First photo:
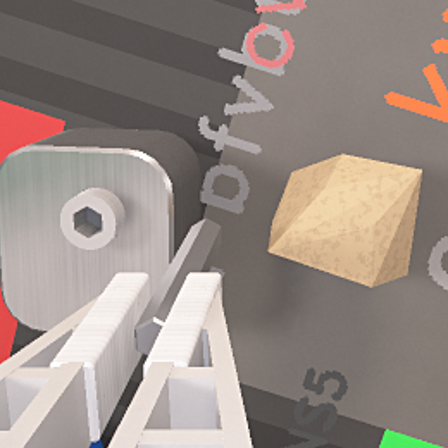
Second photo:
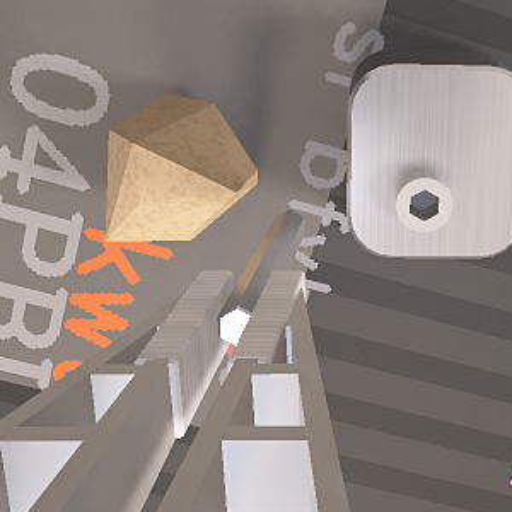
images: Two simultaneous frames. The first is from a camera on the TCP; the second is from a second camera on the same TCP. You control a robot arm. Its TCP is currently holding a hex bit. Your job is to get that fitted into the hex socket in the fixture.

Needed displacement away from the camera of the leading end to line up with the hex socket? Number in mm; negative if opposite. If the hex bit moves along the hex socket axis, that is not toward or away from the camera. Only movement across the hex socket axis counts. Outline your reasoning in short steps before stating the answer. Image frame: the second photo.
The second photo: leading end at [290, 224], hex socket at [424, 205]
The first photo: leading end at [207, 233], hex socket at [87, 222]
Let g be the gap along the axis, d the offset away from the second photo's camera, and s the offset to the right in the second photo
s ≈ -31.2 mm
In the second photo it looks -2.8 mm out along the axis: 0.31 g + 0.92 d + 0.25 s = -2.8
In the first photo it looks -19.1 mm out along the axis: 0.42 g - 0.56 d + 0.72 s = -19.1
Solving: g = 10.5 mm, d = 1.9 mm
Answer: -1.9
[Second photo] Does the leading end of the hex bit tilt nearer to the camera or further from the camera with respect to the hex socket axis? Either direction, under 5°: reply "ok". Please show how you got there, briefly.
Leading end at [290, 224]
50 mm back along its center line: [246, 311]
If it were straight, that would be at [264, 320]
The difference has a component of 8.6 px nearer to the camera
At about 5.46 px/mm, that's 8.6 / 5.46 = 1.6 mm
Its rear end leans asin(1.6 / 50) = 2° that way, so its leading end points further from the camera
Answer: ok
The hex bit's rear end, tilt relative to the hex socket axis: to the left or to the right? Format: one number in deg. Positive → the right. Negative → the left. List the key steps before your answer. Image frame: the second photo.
Leading end at [290, 224]
50 mm back along its center line: [246, 311]
If it were straight, that would be at [264, 320]
The difference has a component of 17.6 px to the left
At about 6.03 px/mm, that's 17.6 / 6.03 = 2.9 mm
Its rear end leans asin(2.9 / 50) = 3° that way, so its leading end points to the right
Answer: -3
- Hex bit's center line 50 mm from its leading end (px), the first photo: [163, 323]
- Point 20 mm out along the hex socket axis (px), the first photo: [55, 245]
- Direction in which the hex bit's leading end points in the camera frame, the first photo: [0.01, -0.26, 0.97]
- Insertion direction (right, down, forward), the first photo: [0.06, -0.22, 0.97]
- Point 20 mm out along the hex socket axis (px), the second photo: [431, 233]
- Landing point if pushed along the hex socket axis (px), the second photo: [294, 210]
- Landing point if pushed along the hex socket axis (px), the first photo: [216, 221]
